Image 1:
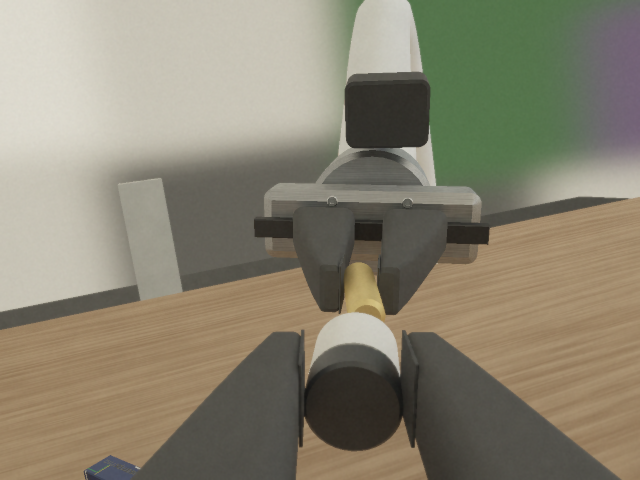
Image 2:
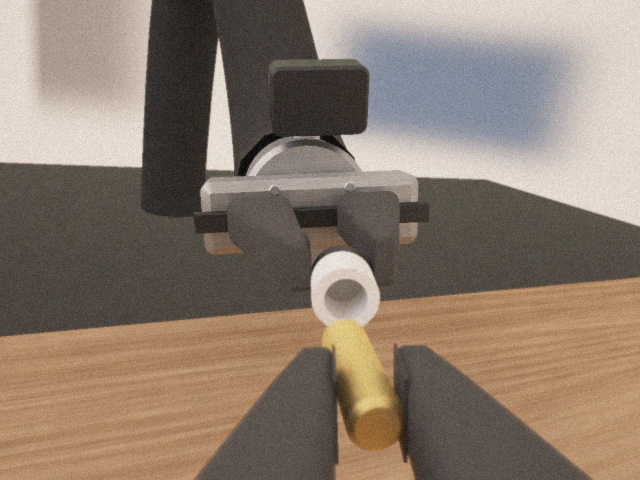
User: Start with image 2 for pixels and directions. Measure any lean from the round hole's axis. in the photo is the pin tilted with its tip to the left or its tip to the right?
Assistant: left
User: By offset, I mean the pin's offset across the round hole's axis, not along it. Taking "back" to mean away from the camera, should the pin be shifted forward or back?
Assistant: forward
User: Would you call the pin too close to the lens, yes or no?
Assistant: No
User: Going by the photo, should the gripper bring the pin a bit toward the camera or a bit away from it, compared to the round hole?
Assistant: A bit toward the camera, 1 mm.
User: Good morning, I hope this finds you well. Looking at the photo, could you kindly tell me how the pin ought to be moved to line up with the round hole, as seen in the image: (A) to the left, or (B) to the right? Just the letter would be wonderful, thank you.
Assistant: B
